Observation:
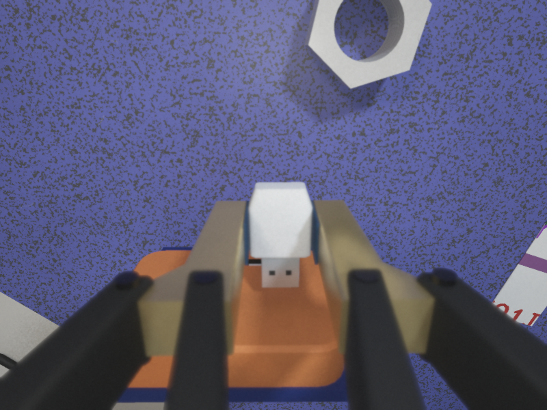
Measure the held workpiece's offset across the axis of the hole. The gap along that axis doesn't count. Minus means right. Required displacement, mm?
6.7 mm

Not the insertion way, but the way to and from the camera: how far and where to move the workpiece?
23.9 mm farther from the camera

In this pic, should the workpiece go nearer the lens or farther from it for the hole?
Farther

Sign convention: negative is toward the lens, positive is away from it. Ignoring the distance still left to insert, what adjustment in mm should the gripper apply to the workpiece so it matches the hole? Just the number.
23.9
